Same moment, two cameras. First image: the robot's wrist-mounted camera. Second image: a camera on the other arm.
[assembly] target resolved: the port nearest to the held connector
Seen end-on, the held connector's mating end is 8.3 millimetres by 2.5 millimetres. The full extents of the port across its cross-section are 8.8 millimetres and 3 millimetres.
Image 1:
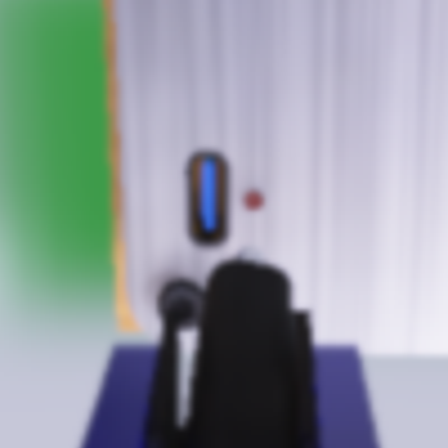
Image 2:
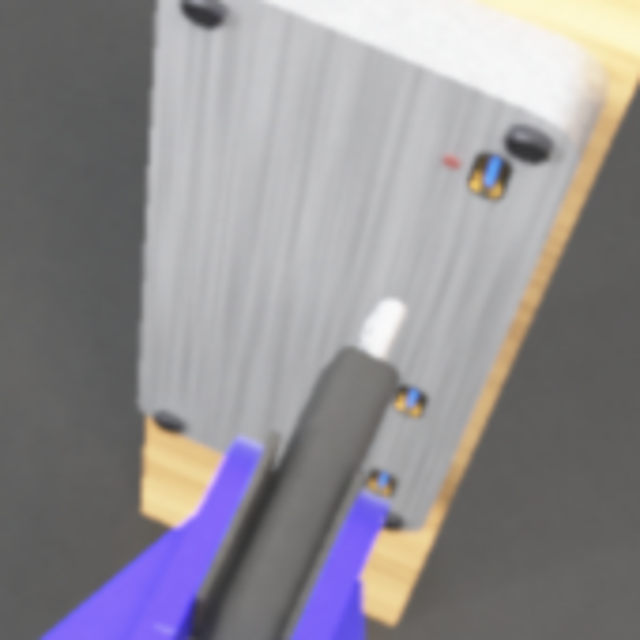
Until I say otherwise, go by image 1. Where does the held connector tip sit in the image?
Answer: (243, 291)
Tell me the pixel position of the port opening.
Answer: (208, 199)
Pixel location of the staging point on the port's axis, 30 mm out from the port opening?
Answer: (192, 334)
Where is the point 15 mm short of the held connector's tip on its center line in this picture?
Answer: (239, 372)
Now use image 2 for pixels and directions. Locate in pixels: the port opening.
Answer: (489, 176)
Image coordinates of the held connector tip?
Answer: (387, 314)
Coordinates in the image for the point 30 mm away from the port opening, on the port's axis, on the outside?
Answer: (381, 416)
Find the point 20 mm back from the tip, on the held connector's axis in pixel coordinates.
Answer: (310, 483)
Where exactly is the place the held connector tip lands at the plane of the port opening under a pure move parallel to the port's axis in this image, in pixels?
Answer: (459, 159)
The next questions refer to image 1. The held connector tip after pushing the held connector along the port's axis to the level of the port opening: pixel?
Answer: (246, 208)
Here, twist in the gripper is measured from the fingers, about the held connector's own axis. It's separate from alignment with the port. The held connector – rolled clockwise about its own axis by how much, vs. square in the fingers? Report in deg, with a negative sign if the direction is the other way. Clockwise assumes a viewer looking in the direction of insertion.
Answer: 11
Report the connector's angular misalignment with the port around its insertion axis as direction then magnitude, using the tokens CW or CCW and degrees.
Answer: CW 11
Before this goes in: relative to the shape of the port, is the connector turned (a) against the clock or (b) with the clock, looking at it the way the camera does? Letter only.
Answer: b
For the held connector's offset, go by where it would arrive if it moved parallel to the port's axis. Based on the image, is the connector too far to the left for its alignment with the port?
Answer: No
